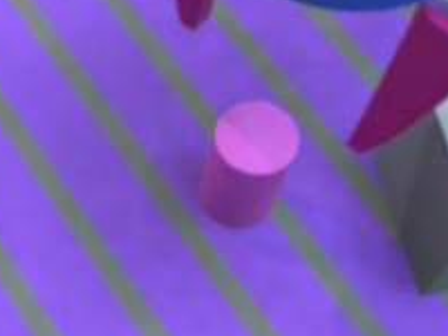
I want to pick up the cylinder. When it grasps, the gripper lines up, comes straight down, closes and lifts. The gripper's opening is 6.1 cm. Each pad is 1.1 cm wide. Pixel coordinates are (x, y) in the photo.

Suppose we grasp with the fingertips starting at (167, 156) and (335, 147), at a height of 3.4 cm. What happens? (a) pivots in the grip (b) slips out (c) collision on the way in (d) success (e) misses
d
